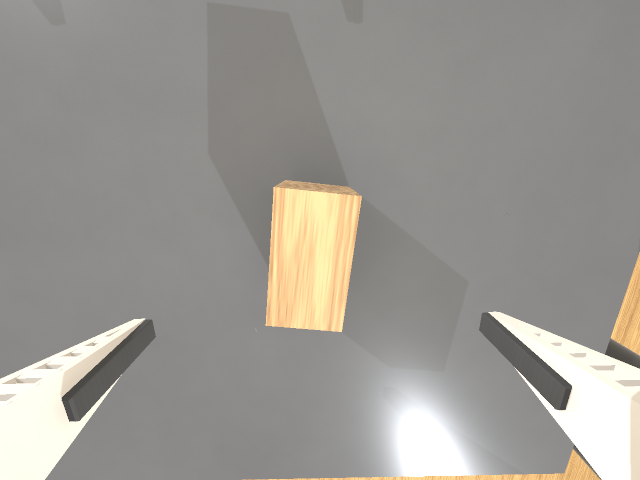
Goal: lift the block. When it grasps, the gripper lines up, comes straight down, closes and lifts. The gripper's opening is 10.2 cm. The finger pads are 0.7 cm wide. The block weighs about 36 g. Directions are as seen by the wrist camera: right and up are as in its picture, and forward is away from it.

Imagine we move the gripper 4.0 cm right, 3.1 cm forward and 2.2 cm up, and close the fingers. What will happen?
A finger hits the block on the way in.
